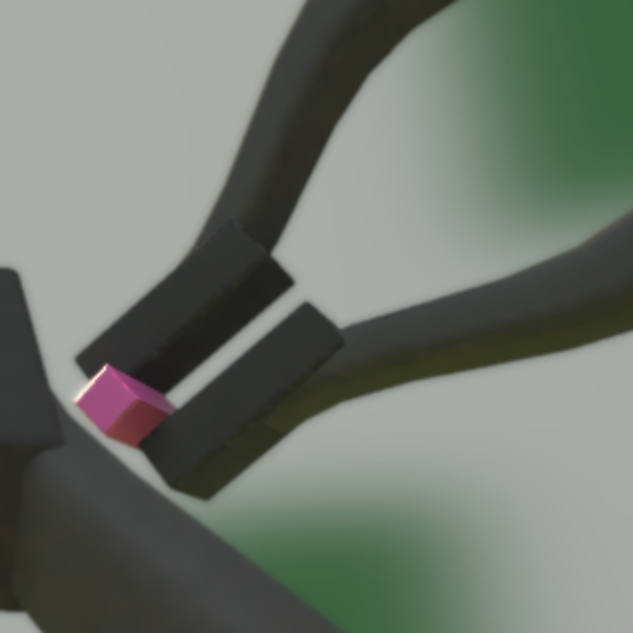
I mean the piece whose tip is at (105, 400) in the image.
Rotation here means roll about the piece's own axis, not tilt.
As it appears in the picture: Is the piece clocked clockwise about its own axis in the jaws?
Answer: no
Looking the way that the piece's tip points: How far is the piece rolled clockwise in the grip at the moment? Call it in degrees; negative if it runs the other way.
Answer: 7
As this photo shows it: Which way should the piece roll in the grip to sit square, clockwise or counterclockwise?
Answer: clockwise
